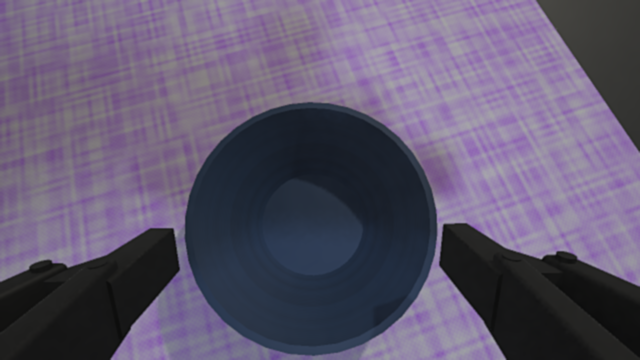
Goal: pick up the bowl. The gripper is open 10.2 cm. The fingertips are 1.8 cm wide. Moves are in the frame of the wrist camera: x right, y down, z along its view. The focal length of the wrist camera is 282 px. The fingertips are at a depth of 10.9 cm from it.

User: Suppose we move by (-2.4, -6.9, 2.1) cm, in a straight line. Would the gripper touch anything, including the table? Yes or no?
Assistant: No

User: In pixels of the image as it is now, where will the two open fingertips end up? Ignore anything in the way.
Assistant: (148, 87) and (370, 85)

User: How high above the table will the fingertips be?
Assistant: 5.9 cm

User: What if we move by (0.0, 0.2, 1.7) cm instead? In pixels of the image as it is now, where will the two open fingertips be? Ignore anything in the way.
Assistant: (196, 244) and (424, 240)

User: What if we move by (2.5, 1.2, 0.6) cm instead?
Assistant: (247, 275) and (495, 270)

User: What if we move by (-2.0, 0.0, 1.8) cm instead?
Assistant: (152, 240) and (380, 236)
